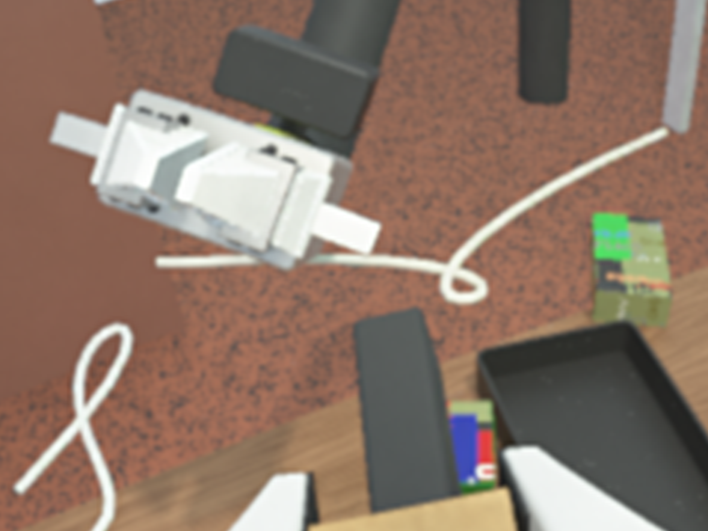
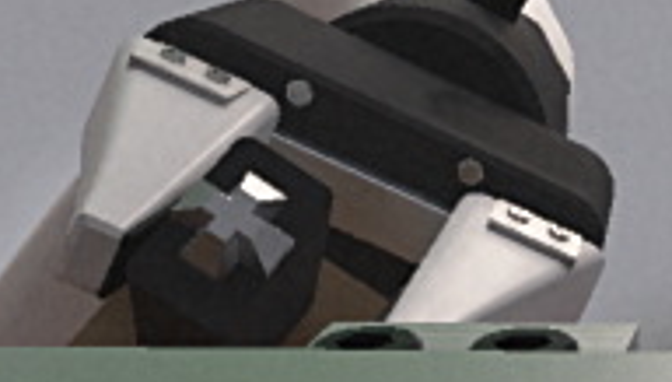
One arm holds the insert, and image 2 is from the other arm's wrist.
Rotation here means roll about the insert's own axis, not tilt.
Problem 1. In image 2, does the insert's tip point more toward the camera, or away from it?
Toward
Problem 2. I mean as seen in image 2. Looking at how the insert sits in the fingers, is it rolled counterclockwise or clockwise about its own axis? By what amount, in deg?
10.1 degrees clockwise
